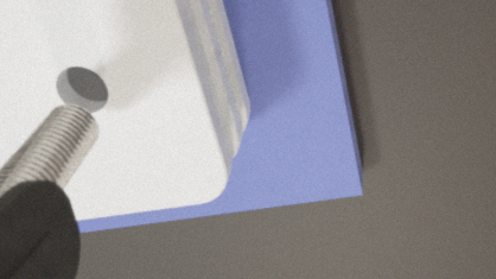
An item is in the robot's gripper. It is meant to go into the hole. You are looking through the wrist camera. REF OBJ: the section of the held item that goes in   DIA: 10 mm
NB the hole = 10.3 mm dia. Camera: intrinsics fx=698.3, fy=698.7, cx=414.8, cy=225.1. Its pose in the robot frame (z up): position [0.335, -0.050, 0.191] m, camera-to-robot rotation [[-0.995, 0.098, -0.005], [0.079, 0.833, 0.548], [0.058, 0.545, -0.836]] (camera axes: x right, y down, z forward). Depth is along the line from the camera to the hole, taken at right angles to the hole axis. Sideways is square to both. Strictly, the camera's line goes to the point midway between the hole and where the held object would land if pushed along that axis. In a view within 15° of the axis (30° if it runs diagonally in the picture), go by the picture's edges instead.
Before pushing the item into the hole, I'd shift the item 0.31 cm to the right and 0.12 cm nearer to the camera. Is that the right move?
Not yet. That move goes the wrong way. Move the item 0.31 cm to the left and 0.12 cm nearer to the camera. Then slide it straight in.
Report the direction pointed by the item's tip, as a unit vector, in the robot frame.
[0.02, -0.01, -1.00]
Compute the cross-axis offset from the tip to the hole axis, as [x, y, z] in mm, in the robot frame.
[1.0, -3.2, 0.0]
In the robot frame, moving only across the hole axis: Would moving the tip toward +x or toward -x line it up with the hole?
+x
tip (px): [74, 126]
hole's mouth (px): [82, 90]
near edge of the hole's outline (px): [96, 73]
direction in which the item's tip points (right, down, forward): [-0.08, -0.55, 0.83]
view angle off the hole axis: 30 degrees
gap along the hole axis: 1.08 cm
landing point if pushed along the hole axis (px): [92, 104]
